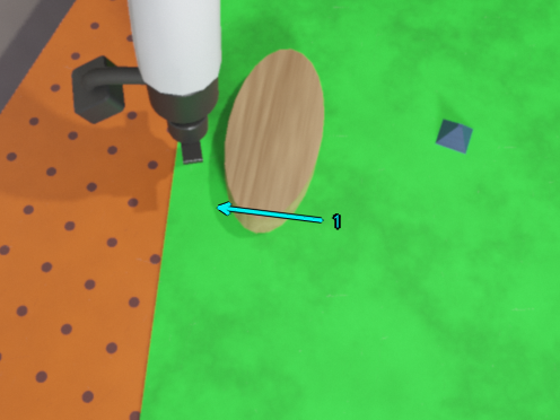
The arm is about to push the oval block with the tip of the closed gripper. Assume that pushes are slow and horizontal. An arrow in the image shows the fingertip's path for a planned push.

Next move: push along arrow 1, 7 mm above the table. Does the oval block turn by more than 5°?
Yes.
